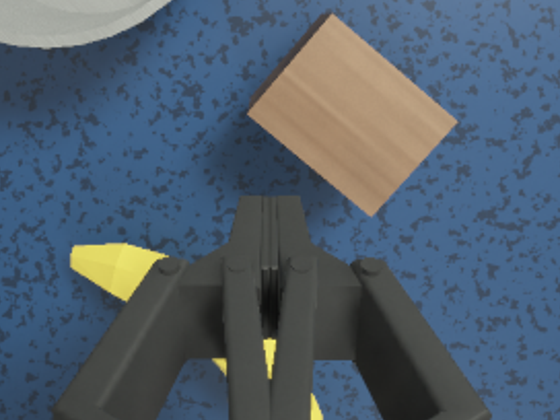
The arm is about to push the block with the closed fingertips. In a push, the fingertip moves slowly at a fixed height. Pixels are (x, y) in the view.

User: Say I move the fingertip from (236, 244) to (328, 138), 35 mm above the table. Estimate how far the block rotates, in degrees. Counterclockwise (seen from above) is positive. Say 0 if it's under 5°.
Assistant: 0
